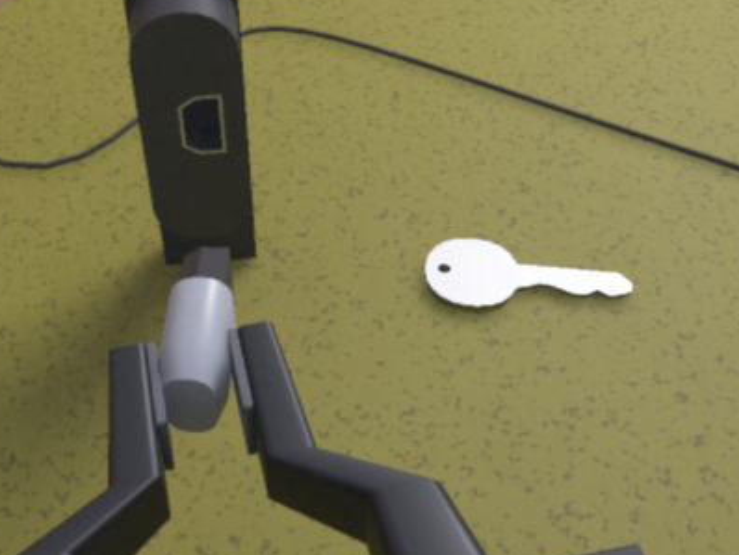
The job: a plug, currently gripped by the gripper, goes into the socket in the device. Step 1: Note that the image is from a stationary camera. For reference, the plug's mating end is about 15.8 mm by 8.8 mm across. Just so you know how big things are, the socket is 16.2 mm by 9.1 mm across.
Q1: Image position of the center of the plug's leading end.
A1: [209, 275]
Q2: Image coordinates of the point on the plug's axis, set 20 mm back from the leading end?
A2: [197, 356]
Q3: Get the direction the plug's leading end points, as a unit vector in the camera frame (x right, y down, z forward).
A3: [0.06, -0.66, 0.75]
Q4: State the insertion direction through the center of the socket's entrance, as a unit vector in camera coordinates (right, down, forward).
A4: [-0.08, -0.66, 0.75]
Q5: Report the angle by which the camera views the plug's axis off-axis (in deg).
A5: 47.4
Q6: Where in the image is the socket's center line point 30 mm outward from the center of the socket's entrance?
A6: [205, 209]
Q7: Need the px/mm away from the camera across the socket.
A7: 3.3
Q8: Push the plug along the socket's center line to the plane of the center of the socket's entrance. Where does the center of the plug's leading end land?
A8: [202, 101]
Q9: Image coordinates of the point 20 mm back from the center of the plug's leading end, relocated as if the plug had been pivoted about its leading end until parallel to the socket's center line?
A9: [213, 356]
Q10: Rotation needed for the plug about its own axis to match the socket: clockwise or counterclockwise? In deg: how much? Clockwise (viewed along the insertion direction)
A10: 0.0°
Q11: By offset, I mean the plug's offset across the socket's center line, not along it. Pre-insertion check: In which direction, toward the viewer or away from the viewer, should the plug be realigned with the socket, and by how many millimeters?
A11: Away from the viewer, 7 mm
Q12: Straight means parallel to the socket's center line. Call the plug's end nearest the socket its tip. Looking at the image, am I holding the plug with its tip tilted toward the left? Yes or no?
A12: No
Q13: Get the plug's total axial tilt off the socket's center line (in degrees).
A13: 8.1
